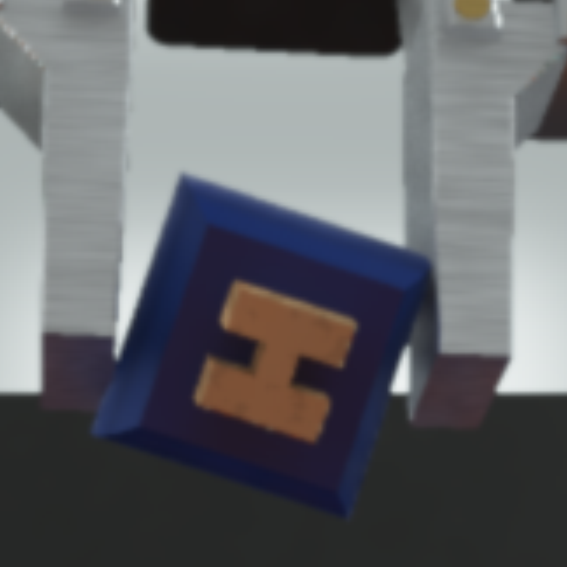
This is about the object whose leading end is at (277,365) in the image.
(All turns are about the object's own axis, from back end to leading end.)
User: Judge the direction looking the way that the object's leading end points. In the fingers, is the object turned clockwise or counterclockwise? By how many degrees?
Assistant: 16 deg counterclockwise

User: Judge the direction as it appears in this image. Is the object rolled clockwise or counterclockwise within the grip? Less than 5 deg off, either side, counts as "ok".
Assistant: Clockwise

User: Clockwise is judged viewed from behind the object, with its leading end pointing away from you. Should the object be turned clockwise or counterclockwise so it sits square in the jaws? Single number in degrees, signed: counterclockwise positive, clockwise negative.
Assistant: -16

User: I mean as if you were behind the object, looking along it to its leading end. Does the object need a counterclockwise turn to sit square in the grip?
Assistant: No
